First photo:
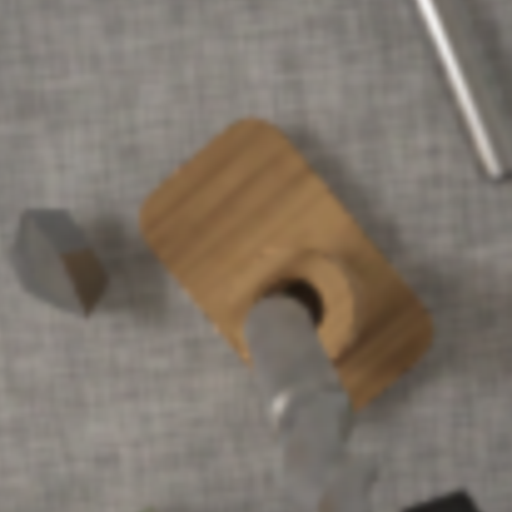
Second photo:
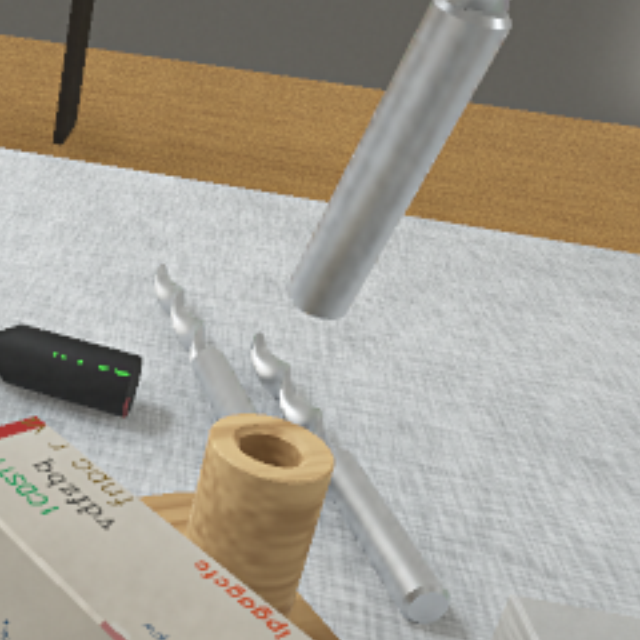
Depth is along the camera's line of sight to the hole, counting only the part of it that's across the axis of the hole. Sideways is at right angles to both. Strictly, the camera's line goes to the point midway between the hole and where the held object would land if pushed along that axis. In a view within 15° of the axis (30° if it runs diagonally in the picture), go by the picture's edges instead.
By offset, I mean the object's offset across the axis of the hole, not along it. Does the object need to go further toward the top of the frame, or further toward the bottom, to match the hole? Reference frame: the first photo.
Further toward the top
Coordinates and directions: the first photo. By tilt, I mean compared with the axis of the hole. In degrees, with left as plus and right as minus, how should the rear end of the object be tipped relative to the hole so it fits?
+10°
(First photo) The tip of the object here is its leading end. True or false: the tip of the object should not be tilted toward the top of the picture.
True
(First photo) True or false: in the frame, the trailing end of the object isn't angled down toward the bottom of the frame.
False
